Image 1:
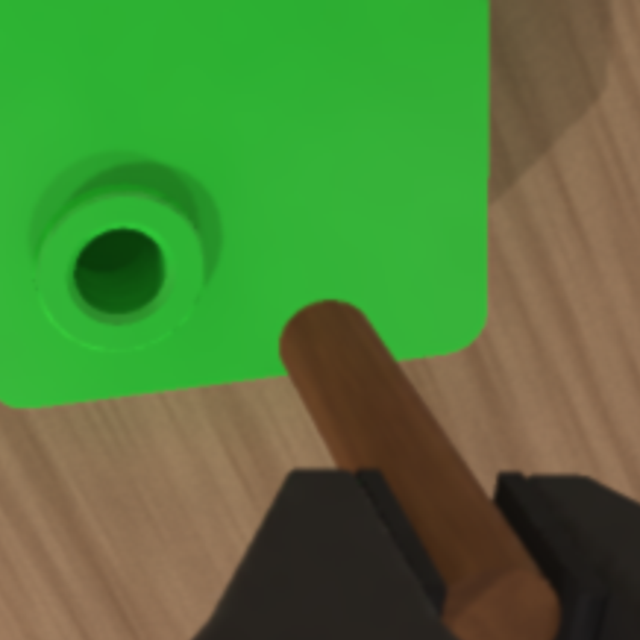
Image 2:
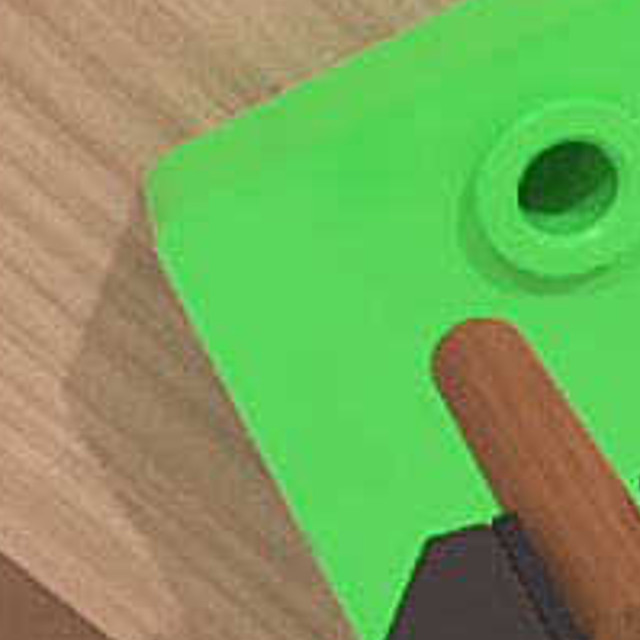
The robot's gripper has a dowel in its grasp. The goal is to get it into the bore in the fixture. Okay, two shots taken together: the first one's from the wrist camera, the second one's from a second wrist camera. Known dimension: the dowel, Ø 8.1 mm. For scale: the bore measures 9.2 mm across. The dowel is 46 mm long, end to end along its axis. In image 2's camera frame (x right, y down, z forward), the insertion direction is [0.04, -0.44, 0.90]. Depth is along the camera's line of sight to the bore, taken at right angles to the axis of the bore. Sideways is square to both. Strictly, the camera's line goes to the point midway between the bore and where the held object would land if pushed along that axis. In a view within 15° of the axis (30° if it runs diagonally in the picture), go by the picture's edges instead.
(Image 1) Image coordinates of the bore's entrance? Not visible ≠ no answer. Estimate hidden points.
[121, 274]
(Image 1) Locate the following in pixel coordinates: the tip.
[325, 343]
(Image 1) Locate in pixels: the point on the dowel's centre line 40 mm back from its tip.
[463, 573]
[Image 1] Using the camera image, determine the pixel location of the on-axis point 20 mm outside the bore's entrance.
[149, 352]
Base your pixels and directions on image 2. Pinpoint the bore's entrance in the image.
[570, 191]
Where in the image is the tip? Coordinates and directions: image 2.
[478, 361]
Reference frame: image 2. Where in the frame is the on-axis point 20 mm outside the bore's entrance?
[636, 265]
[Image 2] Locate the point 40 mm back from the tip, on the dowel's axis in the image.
[623, 604]
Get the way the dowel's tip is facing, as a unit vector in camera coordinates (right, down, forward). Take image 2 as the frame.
[0.04, -0.44, 0.90]
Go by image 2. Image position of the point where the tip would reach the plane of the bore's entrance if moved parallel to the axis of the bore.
[421, 265]
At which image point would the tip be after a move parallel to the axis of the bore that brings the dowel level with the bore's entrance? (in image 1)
[270, 252]
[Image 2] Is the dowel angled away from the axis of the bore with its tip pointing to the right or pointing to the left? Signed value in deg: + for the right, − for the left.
0
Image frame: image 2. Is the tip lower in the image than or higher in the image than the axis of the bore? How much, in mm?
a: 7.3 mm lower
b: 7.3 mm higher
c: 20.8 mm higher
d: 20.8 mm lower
a
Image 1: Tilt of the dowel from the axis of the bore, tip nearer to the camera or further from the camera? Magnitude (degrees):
0 degrees
